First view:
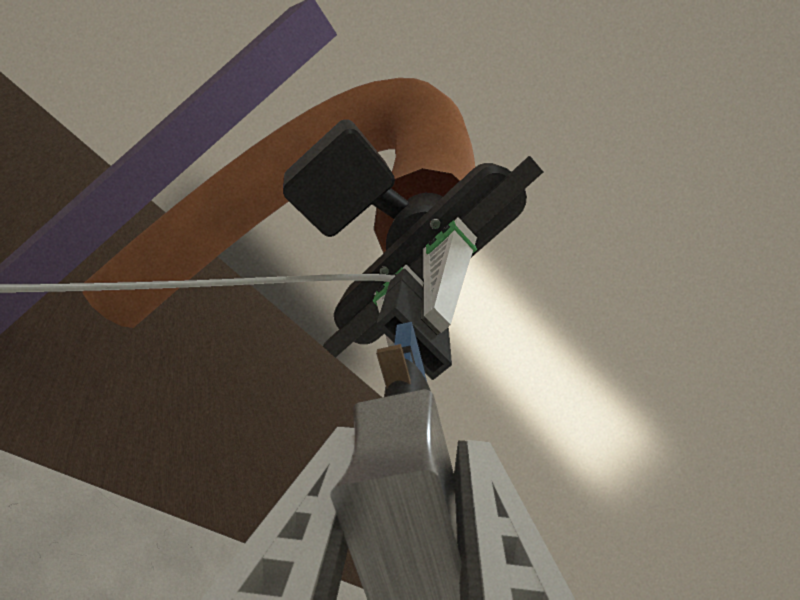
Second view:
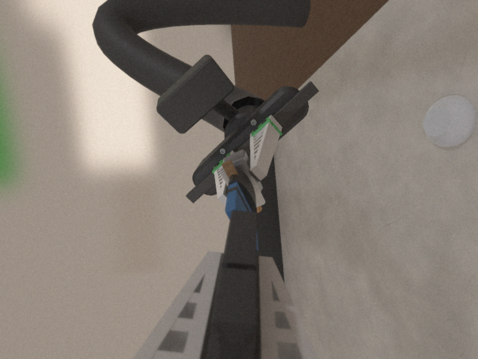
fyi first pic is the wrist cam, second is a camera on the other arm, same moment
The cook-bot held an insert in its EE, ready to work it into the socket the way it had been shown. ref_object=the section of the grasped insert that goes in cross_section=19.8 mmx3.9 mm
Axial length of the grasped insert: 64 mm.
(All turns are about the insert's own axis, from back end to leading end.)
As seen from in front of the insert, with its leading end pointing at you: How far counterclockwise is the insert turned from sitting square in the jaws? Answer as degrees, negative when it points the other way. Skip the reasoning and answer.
-18
